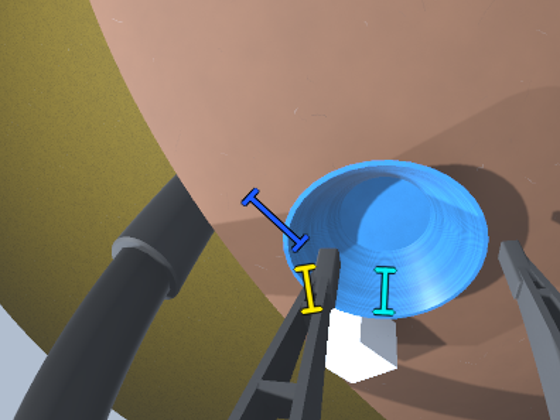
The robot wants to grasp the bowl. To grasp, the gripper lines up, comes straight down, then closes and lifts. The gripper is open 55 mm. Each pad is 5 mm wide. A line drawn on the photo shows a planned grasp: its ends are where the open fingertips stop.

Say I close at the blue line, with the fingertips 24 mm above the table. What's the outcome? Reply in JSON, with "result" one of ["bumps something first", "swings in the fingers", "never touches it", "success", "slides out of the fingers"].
{"result": "bumps something first"}
